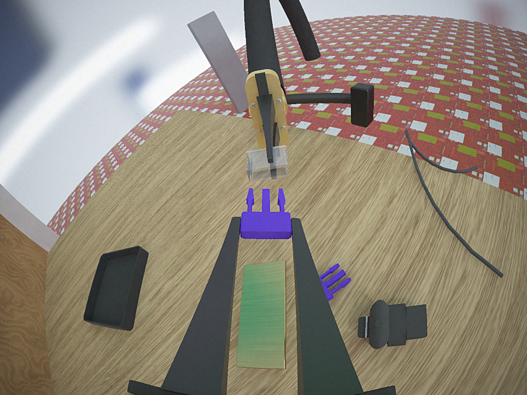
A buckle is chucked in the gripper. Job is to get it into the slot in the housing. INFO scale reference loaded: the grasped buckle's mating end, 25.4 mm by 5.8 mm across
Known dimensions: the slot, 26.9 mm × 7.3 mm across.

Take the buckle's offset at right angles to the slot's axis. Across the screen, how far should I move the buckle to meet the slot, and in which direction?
2 mm to the right

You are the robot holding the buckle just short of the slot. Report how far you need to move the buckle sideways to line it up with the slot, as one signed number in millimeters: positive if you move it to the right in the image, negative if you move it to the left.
+2 mm

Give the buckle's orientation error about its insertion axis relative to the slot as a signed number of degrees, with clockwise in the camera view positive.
11°

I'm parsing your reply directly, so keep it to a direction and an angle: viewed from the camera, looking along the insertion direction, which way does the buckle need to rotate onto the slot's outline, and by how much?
counterclockwise 11°
